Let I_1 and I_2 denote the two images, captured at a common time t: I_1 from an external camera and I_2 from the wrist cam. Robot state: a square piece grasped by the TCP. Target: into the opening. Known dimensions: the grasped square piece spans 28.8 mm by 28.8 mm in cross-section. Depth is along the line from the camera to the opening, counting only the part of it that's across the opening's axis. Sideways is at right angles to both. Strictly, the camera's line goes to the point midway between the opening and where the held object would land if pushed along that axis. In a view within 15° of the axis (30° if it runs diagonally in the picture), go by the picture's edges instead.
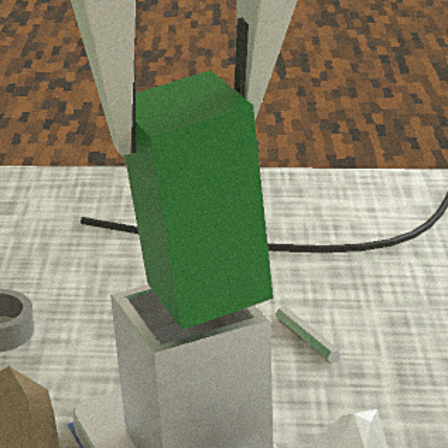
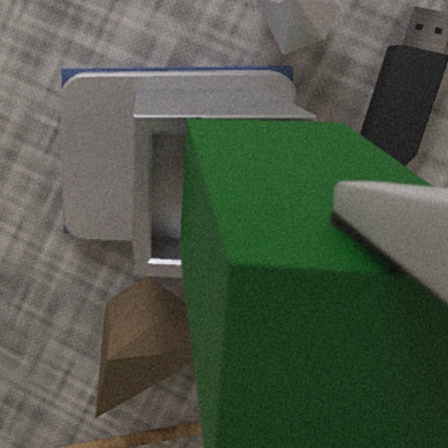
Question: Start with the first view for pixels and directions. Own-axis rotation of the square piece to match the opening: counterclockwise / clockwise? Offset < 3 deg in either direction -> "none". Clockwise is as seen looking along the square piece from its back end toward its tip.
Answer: none
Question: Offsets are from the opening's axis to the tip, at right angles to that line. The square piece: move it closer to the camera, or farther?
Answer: Farther
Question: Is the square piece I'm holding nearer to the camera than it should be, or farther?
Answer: It's nearer than it should be.
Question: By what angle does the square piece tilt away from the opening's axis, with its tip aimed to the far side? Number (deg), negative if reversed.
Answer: 1.4
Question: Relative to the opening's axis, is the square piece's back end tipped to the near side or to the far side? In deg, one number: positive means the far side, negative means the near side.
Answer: -1.4
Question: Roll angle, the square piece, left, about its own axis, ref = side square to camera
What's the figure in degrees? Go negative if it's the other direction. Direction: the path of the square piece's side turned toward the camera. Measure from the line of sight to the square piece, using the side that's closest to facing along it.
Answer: -18.3
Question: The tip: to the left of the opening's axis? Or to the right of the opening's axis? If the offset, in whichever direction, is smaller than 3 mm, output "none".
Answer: Right
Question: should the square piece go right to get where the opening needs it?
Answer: no
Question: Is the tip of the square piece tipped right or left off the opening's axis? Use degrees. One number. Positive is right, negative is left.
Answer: 4.1
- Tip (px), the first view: (208, 290)
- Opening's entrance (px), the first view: (188, 306)
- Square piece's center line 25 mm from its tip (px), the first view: (198, 218)
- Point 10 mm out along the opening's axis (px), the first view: (186, 278)
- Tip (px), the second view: (256, 190)
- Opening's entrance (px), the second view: (219, 200)
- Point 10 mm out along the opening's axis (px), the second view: (226, 215)
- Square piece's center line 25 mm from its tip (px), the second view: (286, 245)
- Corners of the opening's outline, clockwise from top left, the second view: (152, 134), (294, 135), (287, 266), (150, 260)
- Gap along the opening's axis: 8 mm
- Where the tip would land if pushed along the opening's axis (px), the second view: (249, 180)
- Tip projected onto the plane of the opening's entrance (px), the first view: (209, 312)
